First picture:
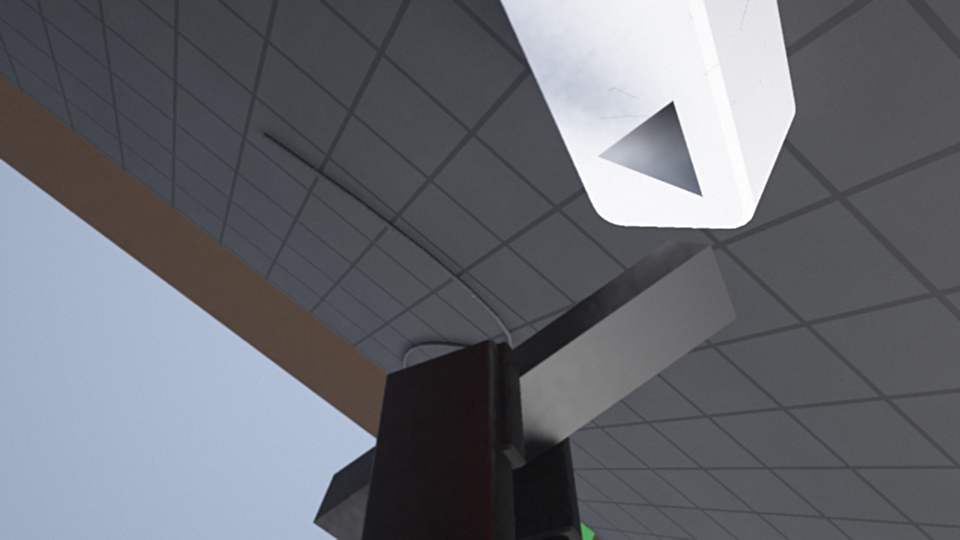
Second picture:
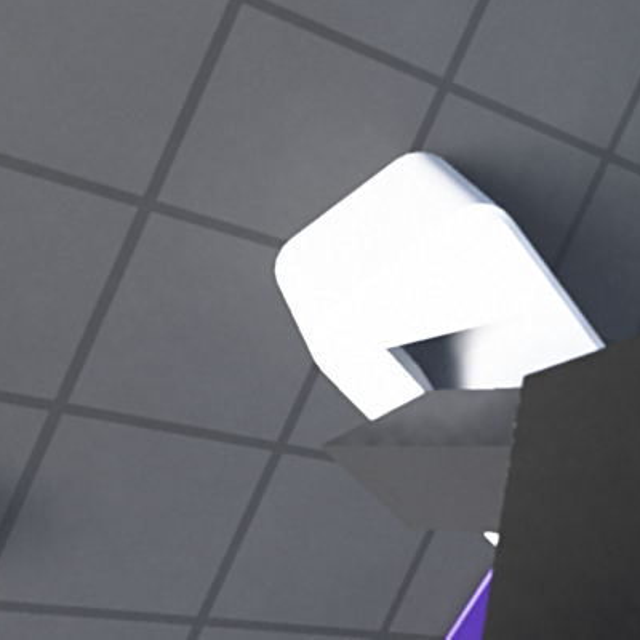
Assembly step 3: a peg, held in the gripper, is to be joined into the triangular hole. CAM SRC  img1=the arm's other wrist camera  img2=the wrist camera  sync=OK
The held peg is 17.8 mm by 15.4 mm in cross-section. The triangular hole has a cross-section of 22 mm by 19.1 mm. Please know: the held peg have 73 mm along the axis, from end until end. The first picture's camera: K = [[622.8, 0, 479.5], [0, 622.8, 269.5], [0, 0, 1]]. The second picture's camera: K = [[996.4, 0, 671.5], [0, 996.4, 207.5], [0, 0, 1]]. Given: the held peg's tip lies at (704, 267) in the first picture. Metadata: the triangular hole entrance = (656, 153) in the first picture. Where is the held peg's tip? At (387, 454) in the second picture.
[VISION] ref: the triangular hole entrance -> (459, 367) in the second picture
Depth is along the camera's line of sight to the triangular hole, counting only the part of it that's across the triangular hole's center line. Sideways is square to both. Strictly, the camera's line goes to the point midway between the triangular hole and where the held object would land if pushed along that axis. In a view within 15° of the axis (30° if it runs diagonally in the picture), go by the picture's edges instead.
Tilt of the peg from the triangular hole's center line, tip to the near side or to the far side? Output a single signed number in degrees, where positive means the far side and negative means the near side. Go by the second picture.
8

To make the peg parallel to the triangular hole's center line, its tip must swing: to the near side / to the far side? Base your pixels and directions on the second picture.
near side

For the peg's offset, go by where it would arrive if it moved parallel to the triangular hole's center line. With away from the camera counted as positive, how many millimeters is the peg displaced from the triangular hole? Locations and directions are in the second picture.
-7.2 mm

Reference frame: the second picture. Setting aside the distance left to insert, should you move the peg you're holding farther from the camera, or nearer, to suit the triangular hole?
Farther

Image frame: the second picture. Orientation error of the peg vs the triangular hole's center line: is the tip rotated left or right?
left

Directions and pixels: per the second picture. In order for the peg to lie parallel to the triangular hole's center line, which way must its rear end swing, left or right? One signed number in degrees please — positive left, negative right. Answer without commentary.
34

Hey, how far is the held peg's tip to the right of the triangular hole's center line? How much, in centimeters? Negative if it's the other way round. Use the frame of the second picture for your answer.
-1.44

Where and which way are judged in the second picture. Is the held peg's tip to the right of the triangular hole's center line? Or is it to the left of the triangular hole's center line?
left
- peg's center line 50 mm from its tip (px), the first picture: (457, 440)
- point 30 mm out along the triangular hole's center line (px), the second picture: (534, 467)
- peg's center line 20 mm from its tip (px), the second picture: (498, 455)
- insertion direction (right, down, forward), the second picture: [-0.49, -0.30, 0.82]
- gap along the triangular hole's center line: 1.95 cm
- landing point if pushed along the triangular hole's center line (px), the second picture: (352, 386)
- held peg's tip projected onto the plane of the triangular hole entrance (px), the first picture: (738, 190)

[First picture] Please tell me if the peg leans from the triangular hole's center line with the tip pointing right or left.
right

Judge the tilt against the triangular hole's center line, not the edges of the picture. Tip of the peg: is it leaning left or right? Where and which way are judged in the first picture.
Right.
